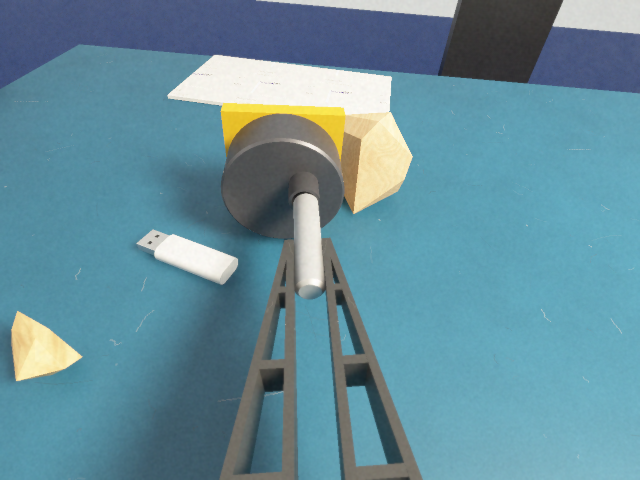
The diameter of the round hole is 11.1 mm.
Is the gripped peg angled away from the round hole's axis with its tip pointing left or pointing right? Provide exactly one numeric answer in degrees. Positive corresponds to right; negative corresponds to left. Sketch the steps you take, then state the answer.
Tip at (305, 201)
50 mm back along its center line: (310, 289)
If it were straight, that would be at (309, 291)
The difference has a component of 0.5 px right
At about 2.94 px/mm, that's 0.5 / 2.94 = 0.2 mm
Its rear end leans asin(0.2 / 50) = 0° that way
=> 0
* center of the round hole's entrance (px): (304, 201)
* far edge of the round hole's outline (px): (304, 211)
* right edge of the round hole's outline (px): (316, 201)
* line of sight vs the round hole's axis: 38°
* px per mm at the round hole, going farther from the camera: 1.8
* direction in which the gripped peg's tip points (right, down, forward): [-0.06, -0.67, 0.74]

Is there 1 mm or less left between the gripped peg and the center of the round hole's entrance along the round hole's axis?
yes
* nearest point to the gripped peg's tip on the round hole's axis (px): (304, 202)
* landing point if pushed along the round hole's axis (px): (305, 201)
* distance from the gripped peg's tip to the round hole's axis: 0.7 mm
